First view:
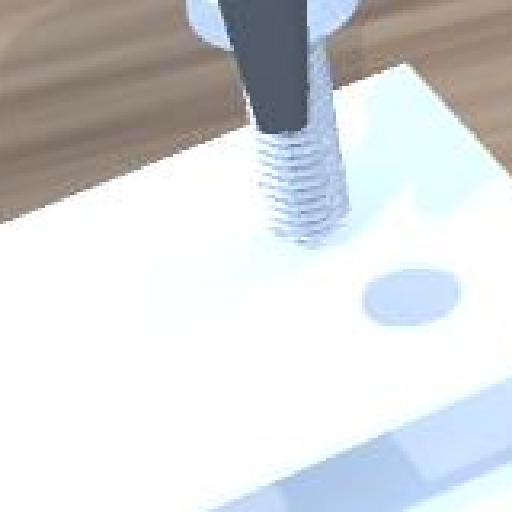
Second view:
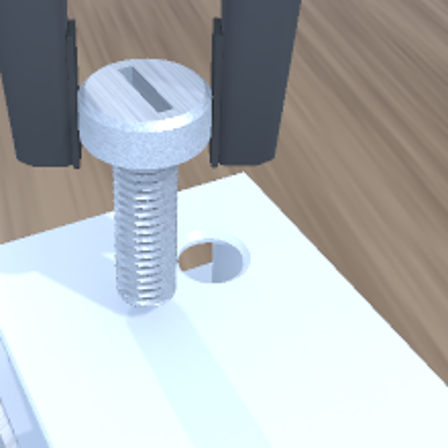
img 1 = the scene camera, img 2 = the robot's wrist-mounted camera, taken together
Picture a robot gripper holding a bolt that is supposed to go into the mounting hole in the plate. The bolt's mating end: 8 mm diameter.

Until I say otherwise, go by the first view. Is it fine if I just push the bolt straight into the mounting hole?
No. Shift the bolt 8.1 mm to the right and 9.6 mm toward the viewer. Then guide it straight in.
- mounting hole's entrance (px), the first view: (410, 287)
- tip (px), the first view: (308, 215)
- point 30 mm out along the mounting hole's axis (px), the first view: (371, 22)
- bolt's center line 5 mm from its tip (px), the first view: (301, 173)
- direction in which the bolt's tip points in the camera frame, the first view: [0.04, 0.83, 0.55]
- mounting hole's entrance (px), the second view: (210, 255)
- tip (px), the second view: (146, 287)
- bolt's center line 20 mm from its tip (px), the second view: (145, 161)
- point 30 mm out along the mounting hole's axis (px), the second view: (218, 68)
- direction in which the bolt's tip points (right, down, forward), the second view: [0.02, 0.86, 0.51]
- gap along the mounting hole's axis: 2.5 mm
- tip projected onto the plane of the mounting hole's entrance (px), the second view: (146, 301)
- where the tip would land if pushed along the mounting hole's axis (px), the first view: (311, 236)
